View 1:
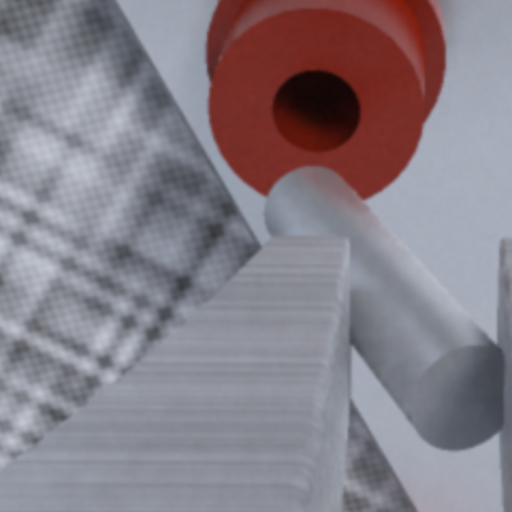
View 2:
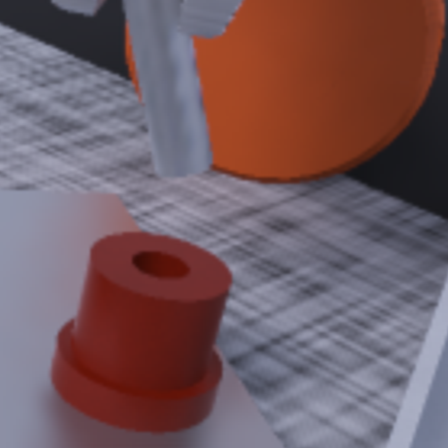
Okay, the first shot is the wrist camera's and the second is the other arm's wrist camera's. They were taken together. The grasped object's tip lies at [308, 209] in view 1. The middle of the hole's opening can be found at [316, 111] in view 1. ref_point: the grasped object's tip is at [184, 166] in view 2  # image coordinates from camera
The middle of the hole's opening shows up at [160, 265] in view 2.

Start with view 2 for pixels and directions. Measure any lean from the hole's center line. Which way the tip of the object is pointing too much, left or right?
It points too much to the right.
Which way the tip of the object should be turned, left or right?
It should be turned to the left.
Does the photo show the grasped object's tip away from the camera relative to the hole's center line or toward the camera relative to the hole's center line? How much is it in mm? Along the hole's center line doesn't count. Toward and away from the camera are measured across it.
3.5 mm away
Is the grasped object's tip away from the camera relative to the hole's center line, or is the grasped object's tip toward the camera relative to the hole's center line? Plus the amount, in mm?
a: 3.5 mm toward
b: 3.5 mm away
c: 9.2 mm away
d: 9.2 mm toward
b
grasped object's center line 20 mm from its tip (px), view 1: [393, 312]
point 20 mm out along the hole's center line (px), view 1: [299, 206]
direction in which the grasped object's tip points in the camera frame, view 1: [-0.38, -0.33, 0.87]
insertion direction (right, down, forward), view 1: [-0.01, -0.38, 0.92]
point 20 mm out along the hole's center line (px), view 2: [193, 126]
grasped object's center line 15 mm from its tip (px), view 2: [164, 57]
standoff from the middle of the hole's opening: 13.1 mm
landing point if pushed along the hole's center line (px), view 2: [163, 254]
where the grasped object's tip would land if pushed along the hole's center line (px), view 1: [318, 147]
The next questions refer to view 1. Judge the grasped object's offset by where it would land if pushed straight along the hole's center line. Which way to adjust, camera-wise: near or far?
Near.
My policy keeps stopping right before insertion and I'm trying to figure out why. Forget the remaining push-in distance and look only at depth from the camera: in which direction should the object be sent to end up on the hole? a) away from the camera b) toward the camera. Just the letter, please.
b
